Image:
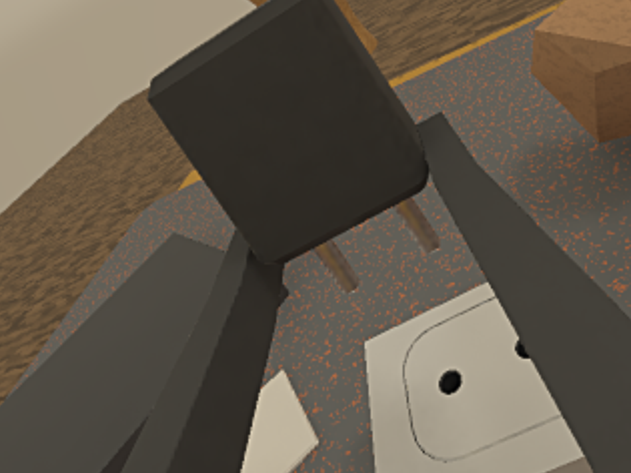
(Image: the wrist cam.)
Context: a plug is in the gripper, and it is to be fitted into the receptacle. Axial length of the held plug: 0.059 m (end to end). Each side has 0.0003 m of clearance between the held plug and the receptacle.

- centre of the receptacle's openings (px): [488, 364]
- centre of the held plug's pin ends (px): [391, 267]
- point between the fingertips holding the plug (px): [348, 190]
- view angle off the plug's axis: 61°
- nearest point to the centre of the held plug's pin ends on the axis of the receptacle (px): [406, 246]
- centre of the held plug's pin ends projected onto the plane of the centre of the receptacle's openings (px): [476, 388]

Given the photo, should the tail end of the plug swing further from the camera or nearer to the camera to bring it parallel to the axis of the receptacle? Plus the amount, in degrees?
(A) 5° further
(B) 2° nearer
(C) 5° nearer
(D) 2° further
C

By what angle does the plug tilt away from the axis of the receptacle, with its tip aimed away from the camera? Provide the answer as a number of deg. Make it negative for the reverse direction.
-5

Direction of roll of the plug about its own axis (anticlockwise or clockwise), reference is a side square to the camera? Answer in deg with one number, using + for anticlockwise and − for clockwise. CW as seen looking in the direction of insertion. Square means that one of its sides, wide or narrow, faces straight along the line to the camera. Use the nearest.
-18

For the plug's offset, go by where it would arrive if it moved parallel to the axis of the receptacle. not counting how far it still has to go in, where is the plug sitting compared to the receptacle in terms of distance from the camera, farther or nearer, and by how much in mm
nearer, 2.7 mm

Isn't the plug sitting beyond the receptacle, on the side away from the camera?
No

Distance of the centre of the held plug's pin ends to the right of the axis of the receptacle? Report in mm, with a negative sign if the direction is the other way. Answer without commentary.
-5.1

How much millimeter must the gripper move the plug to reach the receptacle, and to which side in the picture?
5.1 mm to the right
